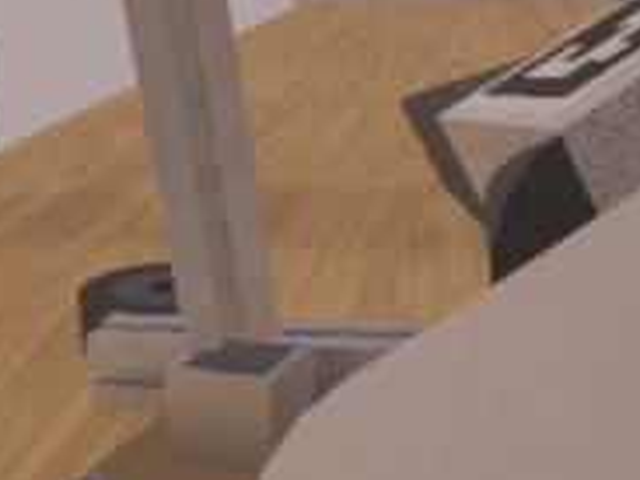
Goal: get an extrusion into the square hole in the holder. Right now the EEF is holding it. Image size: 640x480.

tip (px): [229, 326]
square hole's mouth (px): [240, 356]
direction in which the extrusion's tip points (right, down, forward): [0.18, 0.95, 0.26]
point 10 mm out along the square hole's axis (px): [238, 313]
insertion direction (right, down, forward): [0.06, 0.98, 0.17]
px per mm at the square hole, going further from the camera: 1.6
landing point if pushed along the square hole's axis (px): [231, 364]

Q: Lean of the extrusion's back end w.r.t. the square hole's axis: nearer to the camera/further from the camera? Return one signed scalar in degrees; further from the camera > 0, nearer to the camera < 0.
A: -6

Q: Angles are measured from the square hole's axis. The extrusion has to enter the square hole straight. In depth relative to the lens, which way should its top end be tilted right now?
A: Away from the lens

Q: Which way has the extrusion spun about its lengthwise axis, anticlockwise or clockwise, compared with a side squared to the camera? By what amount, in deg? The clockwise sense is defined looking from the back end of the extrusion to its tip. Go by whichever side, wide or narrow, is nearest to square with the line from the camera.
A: 3° anticlockwise

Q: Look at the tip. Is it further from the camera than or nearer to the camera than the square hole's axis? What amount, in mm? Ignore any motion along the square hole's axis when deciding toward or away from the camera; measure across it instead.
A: Hard to tell from this view: probably between 8.0 mm nearer and 2.0 mm further. I'd look again from closer, or from another side.

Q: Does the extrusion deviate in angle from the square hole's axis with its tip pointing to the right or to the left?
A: right

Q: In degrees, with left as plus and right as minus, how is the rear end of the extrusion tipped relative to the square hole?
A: +6°

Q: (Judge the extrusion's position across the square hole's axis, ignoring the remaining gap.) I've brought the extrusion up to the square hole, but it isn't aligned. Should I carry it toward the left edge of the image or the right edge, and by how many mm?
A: The right edge, 2.2 mm

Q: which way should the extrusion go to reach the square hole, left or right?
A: right

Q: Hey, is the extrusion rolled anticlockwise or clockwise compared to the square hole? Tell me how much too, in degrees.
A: 32° anticlockwise

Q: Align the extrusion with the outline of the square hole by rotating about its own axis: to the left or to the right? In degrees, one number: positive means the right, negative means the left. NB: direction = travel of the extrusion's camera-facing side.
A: -32
